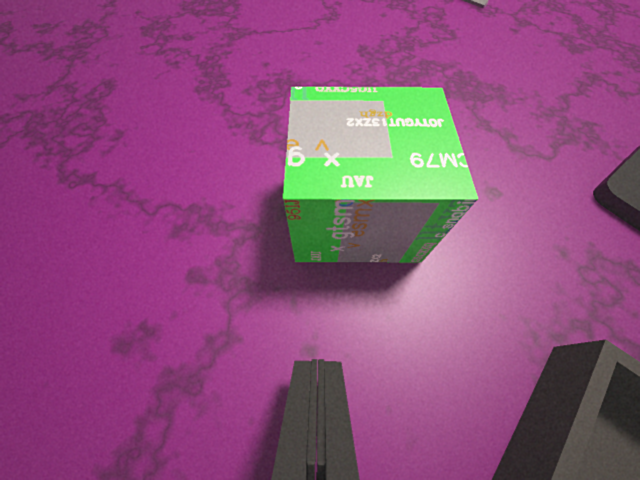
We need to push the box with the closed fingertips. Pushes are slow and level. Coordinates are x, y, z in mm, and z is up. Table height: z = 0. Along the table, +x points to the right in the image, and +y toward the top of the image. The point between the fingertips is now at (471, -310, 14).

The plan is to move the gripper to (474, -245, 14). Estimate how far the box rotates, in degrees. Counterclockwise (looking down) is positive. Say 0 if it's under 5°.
-12
